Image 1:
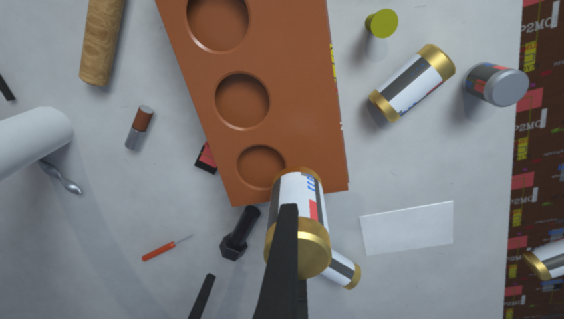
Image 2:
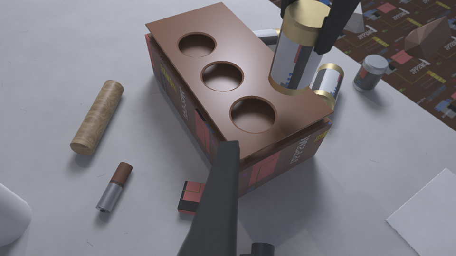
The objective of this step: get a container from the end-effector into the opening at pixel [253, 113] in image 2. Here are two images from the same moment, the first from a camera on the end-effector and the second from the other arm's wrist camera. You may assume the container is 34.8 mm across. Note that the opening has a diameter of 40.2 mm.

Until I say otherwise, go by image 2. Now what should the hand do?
Shift the container 22.8 mm left and 18.9 mm toward the camera. Then push it straight in.
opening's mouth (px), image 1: (260, 168)
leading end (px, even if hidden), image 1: (296, 185)
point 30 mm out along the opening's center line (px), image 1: (255, 188)
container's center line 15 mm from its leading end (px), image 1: (297, 198)
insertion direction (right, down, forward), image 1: [0.06, -0.47, 0.88]
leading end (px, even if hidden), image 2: (288, 81)
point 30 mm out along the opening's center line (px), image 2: (257, 90)
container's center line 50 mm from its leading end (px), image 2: (305, 31)
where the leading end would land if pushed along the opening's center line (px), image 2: (281, 104)
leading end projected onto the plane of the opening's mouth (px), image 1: (297, 165)
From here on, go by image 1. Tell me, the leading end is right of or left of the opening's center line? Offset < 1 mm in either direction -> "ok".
right
